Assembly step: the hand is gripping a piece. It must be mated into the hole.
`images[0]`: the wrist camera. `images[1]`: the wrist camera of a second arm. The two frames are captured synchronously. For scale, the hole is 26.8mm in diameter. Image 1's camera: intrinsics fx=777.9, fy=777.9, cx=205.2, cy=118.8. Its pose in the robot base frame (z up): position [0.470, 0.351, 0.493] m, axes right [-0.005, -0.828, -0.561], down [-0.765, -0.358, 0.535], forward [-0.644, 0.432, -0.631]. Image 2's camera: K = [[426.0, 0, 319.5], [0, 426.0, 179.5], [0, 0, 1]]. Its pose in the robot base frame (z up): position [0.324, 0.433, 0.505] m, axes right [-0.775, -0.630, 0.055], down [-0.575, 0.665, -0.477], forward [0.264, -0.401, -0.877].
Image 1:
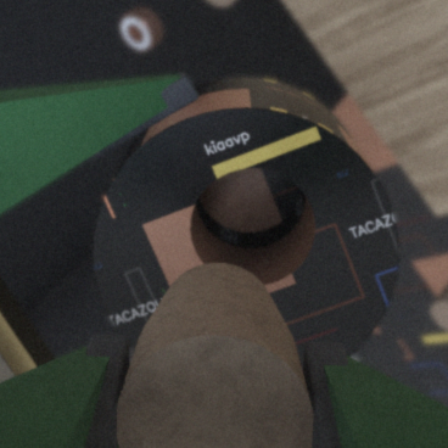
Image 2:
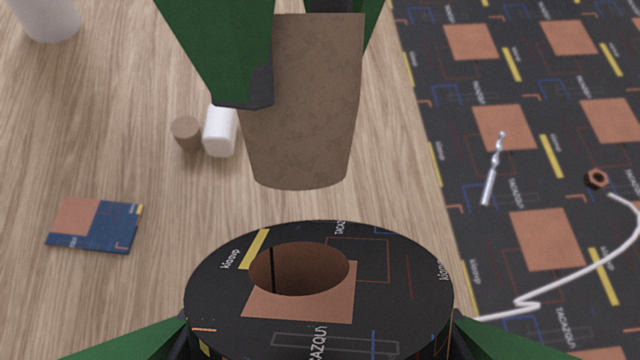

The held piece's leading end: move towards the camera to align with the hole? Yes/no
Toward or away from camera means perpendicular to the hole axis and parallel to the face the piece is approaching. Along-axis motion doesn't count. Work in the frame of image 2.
No
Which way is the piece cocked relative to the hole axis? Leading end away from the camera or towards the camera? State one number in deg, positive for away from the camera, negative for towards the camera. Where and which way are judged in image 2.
0
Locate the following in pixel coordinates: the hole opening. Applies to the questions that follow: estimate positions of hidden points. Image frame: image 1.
(252, 228)
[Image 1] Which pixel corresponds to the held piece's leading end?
(217, 315)
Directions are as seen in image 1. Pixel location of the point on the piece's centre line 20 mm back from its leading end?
(215, 375)
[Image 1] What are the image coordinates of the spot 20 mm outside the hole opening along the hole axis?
(255, 265)
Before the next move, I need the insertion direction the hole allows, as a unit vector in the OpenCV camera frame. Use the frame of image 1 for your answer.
[0.03, -0.22, 0.98]
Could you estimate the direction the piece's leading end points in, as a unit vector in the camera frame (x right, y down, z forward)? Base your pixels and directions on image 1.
[0.03, -0.22, 0.98]
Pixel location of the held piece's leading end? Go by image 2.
(300, 173)
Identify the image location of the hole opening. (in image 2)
(299, 265)
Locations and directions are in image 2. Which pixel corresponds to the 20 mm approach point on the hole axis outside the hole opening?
(296, 196)
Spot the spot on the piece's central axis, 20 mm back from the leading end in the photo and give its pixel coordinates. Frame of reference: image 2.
(296, 82)
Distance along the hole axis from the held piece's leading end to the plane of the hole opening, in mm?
29.0 mm
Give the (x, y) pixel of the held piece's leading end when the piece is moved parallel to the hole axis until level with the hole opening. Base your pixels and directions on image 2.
(304, 285)
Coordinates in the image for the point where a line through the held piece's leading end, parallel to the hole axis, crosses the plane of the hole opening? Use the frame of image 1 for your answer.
(220, 253)
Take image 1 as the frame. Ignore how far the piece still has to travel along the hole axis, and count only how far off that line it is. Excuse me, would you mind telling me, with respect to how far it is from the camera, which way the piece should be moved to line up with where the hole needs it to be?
Nearer the camera
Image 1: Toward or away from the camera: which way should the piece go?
Toward the camera
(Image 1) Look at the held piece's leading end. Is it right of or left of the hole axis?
Left
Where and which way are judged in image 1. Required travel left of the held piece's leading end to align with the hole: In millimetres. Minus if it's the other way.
-7.0
